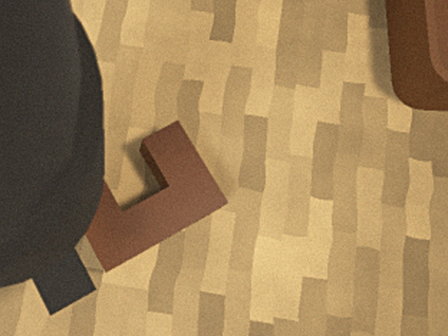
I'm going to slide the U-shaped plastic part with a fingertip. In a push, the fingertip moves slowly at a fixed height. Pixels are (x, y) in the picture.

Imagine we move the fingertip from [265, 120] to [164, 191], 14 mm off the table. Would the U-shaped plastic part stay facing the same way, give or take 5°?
Yes
